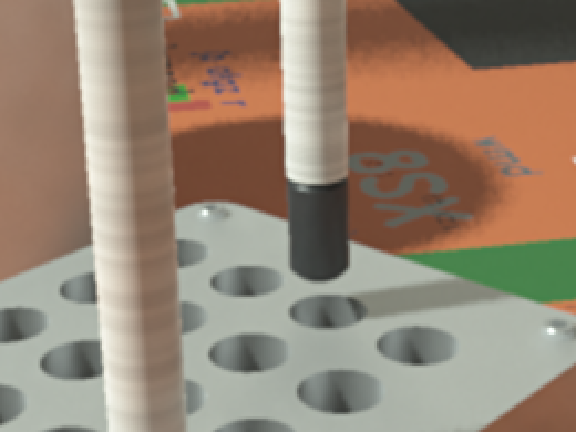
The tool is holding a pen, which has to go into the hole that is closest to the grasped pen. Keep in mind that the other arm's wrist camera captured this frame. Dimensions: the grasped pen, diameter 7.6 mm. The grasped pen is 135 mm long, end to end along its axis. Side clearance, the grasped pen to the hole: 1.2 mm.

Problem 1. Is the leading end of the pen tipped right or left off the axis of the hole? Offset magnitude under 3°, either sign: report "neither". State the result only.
neither
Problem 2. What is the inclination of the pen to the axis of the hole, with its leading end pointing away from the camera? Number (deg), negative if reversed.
0
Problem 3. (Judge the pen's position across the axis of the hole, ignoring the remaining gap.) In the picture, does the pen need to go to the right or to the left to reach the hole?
It needs to go to the right.
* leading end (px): (319, 273)
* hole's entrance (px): (327, 311)
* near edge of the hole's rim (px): (328, 329)
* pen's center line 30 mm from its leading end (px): (314, 44)
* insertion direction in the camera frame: [0.04, 0.95, 0.32]
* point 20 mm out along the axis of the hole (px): (324, 165)
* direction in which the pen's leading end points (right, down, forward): [0.04, 0.95, 0.32]
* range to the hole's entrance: 17.5 cm
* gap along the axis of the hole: 5.5 mm
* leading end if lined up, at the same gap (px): (327, 272)
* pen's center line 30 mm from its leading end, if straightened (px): (314, 44)
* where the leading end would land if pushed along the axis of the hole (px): (320, 312)
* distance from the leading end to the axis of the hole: 0.9 mm
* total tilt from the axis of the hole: 0°
